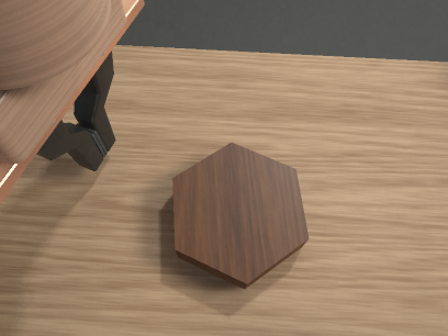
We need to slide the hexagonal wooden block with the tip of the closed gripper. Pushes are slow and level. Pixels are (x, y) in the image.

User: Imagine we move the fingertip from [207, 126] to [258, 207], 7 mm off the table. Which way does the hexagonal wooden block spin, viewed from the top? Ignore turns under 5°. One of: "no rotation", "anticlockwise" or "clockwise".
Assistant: clockwise

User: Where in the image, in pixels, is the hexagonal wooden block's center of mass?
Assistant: [237, 212]
